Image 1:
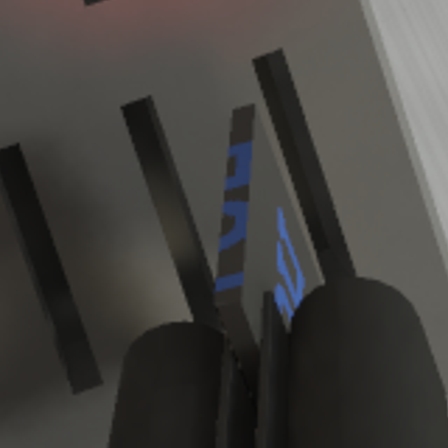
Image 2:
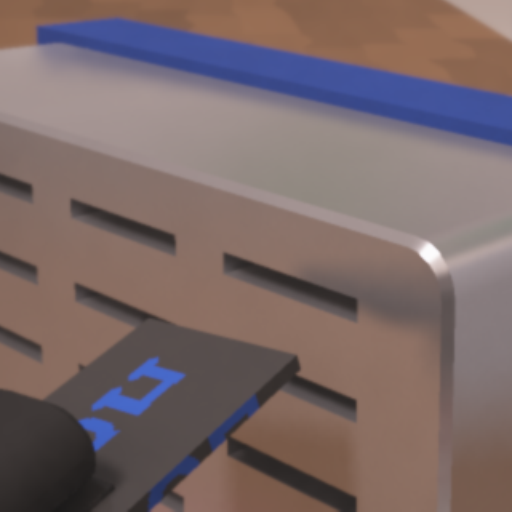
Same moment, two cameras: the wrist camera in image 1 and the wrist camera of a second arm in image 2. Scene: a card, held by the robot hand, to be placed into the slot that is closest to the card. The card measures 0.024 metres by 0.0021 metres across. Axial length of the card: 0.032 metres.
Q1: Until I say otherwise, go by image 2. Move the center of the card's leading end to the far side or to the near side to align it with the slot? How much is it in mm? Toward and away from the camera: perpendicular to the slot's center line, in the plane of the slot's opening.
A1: near side, 2.0 mm
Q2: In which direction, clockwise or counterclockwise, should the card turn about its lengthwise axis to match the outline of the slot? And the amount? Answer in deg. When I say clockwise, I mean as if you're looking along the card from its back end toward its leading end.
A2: clockwise, 1°
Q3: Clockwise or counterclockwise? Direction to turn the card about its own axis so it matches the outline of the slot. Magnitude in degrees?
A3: clockwise, 1°
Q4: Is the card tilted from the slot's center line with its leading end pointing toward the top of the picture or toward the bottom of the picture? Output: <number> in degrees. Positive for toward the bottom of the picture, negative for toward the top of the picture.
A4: -18
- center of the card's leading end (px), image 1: [286, 221]
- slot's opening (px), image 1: [306, 175]
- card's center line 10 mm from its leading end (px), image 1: [285, 280]
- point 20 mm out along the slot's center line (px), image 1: [360, 237]
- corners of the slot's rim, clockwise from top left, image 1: [251, 59], [282, 48], [361, 288], [330, 299]
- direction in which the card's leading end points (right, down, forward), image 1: [0.11, -0.31, 0.94]
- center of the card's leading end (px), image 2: [223, 341]
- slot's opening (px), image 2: [287, 285]
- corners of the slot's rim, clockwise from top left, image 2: [222, 251], [357, 298], [357, 323], [223, 274]
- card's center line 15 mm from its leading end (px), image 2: [131, 419]
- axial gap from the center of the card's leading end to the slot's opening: 10.1 mm
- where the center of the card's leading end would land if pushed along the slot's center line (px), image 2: [287, 318]
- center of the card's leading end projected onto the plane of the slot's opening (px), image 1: [264, 191]
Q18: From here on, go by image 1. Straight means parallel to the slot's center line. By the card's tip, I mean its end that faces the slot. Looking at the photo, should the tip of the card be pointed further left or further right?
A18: It should be pointed further left.
